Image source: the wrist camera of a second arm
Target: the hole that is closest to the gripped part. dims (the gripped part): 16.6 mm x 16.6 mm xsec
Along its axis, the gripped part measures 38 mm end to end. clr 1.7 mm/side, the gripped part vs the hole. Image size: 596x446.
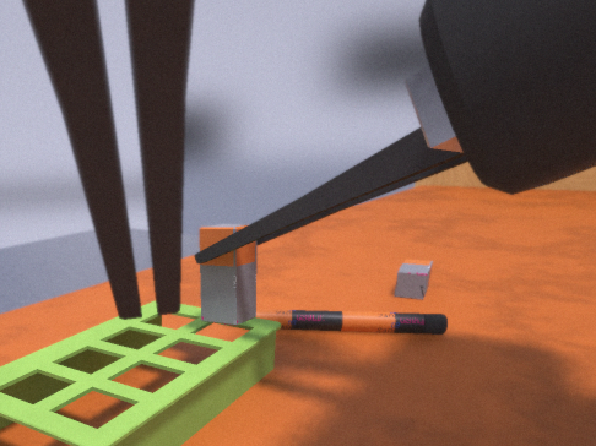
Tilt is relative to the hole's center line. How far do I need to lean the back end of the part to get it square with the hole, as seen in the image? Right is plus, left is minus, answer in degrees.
2°
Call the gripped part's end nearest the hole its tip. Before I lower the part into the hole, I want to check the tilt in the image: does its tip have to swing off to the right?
No
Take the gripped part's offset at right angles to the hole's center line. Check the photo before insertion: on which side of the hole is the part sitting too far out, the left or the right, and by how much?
The right, 3 mm
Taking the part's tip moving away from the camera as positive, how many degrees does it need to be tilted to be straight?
6°
